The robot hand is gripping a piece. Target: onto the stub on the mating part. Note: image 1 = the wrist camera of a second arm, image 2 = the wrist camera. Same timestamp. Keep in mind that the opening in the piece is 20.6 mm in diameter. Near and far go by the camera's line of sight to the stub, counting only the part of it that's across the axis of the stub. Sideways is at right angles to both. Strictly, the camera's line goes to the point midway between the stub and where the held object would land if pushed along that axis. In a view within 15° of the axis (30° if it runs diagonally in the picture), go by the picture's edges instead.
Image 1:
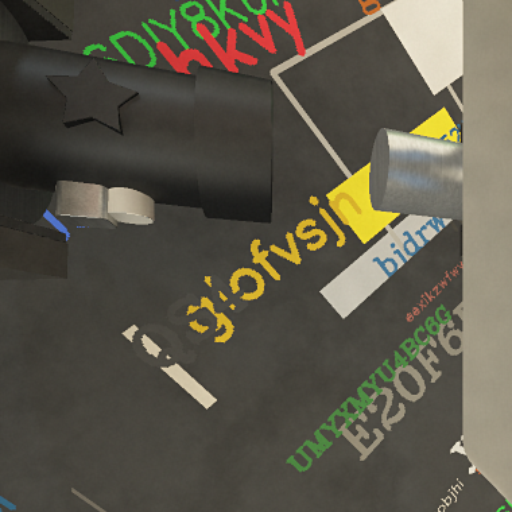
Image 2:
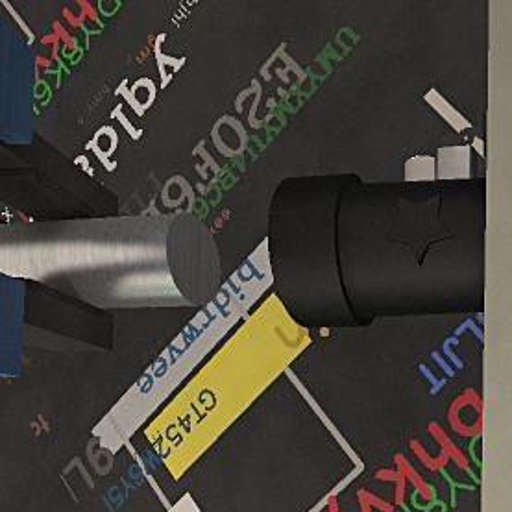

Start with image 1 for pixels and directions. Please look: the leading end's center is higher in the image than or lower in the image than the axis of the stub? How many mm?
0.3 mm lower

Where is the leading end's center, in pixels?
[271, 155]

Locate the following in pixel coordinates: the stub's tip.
[378, 170]

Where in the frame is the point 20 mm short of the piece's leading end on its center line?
[167, 140]

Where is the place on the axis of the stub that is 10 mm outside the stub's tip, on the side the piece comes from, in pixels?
[337, 164]

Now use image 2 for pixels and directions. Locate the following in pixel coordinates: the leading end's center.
[301, 255]

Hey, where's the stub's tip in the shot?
[195, 260]

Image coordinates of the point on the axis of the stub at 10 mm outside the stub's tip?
[237, 258]

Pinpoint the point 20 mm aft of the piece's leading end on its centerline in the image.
[393, 251]

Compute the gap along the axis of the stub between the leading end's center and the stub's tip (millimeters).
24.5

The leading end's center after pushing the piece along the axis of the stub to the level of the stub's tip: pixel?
[196, 260]

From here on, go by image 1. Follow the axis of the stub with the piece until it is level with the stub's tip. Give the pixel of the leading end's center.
[377, 171]
